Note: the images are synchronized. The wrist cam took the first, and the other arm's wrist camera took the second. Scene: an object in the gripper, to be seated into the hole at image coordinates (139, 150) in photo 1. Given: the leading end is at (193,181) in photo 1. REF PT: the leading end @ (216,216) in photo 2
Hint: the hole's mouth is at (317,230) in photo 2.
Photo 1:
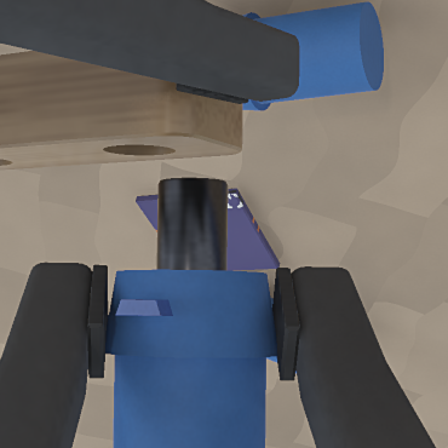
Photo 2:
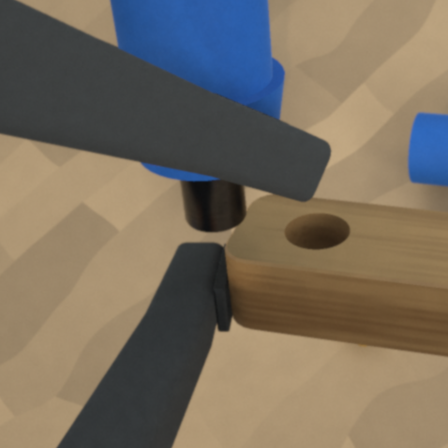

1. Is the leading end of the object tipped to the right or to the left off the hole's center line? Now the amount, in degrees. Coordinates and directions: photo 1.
0°
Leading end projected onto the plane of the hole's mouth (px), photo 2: (220,249)
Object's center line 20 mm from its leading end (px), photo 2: (204,116)
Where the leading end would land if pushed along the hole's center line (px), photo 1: (193,136)
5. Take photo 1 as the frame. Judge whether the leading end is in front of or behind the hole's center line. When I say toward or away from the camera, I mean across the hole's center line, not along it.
In front
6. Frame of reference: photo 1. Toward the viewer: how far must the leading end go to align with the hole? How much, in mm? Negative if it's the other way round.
-16.6
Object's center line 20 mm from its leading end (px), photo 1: (191,308)
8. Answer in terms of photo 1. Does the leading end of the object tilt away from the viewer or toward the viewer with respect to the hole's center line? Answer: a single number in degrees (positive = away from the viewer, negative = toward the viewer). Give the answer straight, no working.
0
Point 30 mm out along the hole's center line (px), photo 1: (136,323)
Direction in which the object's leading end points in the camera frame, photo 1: [0.01, -1.00, 0.03]
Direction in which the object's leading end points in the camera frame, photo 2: [0.00, 0.83, 0.56]
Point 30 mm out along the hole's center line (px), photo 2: (311,86)
